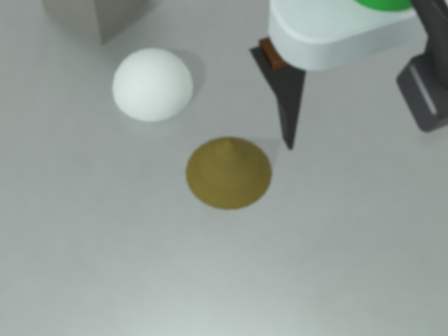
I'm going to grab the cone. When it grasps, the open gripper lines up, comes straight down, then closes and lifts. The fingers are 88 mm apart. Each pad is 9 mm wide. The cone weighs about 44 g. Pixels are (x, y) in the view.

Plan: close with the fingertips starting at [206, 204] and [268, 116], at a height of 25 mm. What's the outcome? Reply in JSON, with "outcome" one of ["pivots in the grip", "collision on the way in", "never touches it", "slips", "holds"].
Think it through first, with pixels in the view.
Way in: clear.
The fingers overlap it by 15 mm from their tips.
They meet a corner or a slope.
That's too steep for friction to hold.
Answer: {"outcome": "slips"}
